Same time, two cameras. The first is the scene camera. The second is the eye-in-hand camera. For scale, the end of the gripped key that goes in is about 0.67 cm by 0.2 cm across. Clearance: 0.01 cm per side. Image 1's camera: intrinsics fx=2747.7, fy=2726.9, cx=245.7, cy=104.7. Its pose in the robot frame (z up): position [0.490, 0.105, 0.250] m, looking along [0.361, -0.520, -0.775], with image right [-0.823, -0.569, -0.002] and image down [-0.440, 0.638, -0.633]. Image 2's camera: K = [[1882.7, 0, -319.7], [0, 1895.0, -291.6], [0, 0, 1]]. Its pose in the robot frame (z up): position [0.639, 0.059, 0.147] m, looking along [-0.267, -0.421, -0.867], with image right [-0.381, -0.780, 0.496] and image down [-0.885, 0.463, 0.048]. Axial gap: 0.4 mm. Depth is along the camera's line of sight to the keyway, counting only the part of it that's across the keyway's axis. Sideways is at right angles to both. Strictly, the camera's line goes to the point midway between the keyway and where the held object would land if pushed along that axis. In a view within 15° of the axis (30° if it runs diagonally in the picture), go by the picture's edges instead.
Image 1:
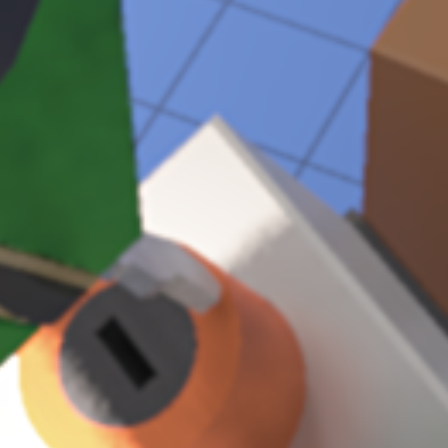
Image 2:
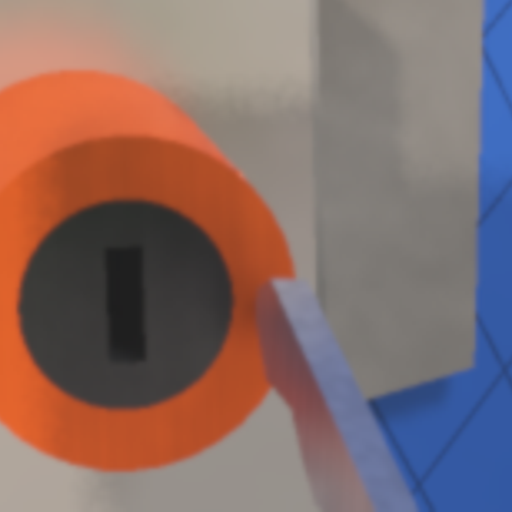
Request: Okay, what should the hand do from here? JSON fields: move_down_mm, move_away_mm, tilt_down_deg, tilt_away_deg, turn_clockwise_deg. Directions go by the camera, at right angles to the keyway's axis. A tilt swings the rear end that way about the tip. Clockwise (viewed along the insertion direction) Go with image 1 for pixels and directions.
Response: {"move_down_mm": 8.1, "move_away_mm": 2.8, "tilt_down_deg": -7, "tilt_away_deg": 6, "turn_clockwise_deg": -2}
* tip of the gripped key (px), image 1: [204, 284]
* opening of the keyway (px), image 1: [126, 353]
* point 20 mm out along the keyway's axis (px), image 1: [6, 281]
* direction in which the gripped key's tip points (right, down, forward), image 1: [0.40, 0.20, 0.90]
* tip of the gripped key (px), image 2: [273, 304]
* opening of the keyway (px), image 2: [125, 304]
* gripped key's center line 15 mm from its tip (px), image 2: [343, 462]
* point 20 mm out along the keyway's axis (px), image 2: [229, 473]
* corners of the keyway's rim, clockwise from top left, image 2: [104, 247], [142, 245], [146, 361], [108, 363]
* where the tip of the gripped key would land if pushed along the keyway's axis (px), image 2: [271, 302]
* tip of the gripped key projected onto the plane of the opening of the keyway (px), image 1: [206, 285]
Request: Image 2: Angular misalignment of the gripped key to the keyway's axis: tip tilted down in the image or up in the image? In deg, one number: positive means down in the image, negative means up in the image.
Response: -8
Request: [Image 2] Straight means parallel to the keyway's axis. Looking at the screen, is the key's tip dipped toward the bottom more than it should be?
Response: No
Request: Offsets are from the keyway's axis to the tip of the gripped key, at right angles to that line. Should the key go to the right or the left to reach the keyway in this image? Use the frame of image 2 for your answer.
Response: The left
